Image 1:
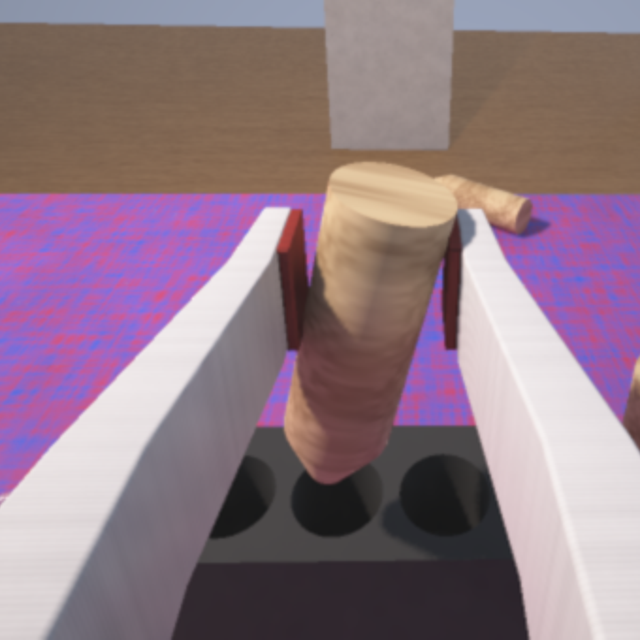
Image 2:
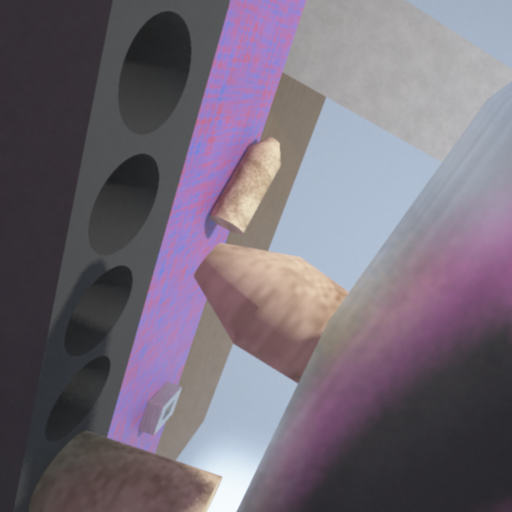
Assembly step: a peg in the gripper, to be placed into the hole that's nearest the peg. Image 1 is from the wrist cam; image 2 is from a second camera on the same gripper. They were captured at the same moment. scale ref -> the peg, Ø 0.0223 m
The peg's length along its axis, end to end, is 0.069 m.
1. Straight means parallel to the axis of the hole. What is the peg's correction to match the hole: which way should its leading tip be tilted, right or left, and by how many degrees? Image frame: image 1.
Right, 12.2 degrees
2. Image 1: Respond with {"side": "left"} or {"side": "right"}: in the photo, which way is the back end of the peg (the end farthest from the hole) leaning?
{"side": "right"}
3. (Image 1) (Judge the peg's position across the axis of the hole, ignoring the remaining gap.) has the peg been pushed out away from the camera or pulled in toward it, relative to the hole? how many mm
pulled in toward the camera, 7.8 mm
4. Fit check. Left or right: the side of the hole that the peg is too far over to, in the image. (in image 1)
Left
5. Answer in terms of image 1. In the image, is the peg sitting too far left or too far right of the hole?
Left
